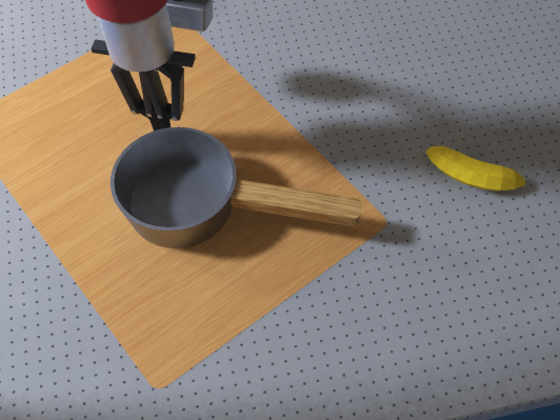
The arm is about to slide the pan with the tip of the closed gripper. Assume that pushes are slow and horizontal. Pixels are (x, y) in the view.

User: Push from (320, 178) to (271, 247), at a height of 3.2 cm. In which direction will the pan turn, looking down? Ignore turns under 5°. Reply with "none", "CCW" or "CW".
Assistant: CW
